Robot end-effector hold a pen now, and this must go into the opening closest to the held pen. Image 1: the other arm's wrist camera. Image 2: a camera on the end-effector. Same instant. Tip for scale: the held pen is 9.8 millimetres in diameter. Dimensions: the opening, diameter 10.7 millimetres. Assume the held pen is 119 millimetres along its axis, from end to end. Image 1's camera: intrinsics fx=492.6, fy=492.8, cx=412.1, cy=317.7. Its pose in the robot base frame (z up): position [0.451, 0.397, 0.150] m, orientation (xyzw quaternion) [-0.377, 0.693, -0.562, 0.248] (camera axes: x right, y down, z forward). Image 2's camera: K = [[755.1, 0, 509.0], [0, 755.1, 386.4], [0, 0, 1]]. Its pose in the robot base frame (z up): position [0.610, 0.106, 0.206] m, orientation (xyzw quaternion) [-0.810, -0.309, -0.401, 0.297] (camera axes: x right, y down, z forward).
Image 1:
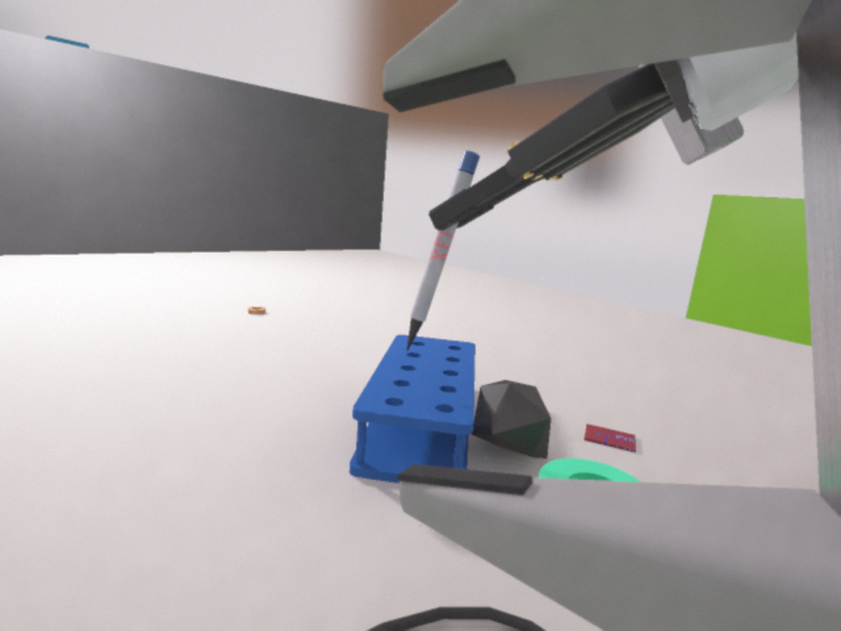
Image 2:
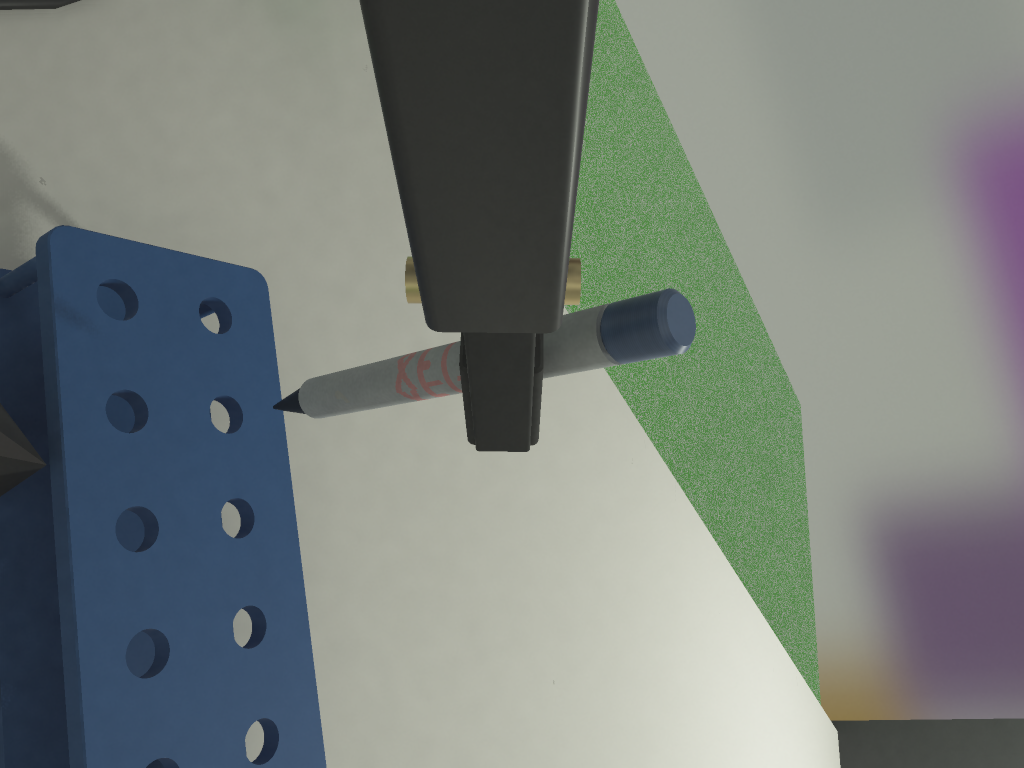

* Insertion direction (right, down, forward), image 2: [-0.83, 0.23, 0.50]
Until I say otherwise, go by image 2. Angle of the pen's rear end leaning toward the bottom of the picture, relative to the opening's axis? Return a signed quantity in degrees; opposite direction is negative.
3
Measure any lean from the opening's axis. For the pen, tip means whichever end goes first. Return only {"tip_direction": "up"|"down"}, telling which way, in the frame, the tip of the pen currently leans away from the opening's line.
{"tip_direction": "up"}
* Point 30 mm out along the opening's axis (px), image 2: (304, 388)
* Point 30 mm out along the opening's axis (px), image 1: (405, 335)
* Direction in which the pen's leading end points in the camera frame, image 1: [-0.31, 0.94, 0.15]
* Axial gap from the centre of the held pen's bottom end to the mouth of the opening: 2.01 cm
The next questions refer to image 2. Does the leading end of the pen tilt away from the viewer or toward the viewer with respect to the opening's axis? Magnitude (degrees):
Away, 14°
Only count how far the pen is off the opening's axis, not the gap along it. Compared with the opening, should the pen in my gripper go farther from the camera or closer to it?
It should go farther from the camera.
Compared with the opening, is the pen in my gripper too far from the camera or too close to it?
It's too close to the camera.
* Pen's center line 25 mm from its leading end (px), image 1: (420, 311)
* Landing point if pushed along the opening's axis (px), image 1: (404, 382)
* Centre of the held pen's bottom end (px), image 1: (407, 350)
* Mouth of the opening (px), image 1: (401, 383)
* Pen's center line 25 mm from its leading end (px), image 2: (328, 395)
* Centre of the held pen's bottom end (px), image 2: (274, 407)
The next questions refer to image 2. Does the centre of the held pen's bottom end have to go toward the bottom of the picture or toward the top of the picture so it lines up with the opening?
Up
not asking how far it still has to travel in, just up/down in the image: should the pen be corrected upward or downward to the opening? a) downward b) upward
b
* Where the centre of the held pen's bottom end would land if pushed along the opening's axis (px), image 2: (223, 423)
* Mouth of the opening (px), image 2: (226, 414)
